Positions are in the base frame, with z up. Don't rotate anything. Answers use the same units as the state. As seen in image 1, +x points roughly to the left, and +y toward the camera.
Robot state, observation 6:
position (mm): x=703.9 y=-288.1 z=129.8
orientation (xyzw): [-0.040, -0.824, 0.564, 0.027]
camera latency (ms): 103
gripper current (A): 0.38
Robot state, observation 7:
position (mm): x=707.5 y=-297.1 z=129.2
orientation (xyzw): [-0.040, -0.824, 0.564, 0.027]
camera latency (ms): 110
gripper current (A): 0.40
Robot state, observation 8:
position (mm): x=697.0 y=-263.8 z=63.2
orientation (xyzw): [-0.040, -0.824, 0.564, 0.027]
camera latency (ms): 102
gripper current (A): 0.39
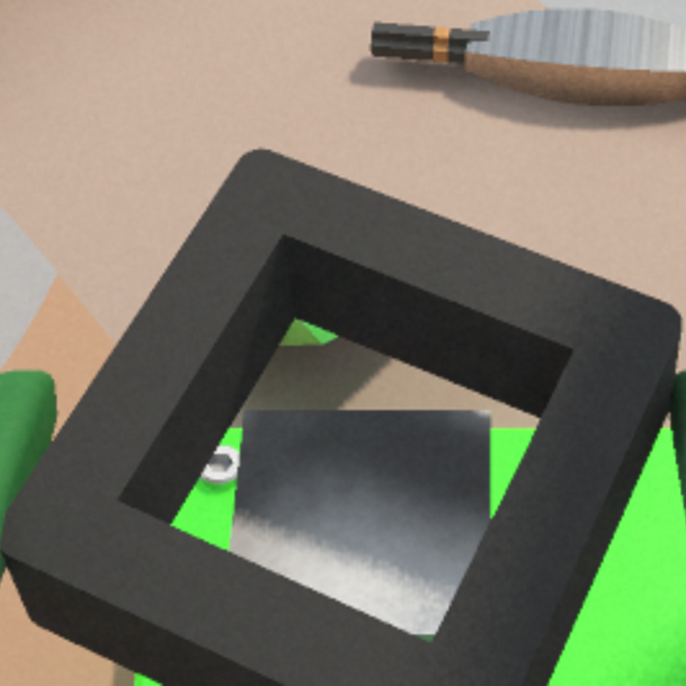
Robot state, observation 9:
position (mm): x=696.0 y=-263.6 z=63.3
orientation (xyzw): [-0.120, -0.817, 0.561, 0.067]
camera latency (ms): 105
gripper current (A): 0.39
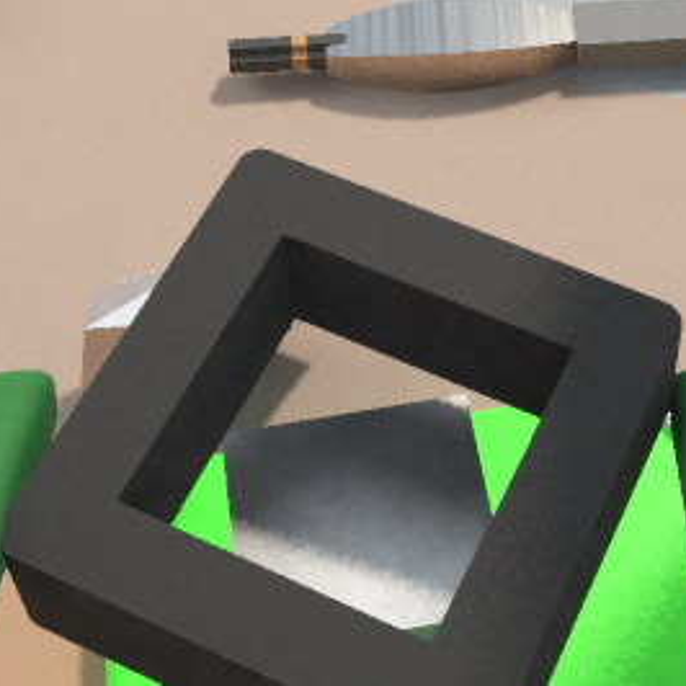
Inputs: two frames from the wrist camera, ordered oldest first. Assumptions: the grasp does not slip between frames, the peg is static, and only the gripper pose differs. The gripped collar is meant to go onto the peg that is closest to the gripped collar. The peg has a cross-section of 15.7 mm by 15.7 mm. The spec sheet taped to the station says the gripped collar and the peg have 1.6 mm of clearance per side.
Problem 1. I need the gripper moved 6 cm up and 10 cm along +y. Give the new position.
x=696.0 y=-163.6 z=123.3
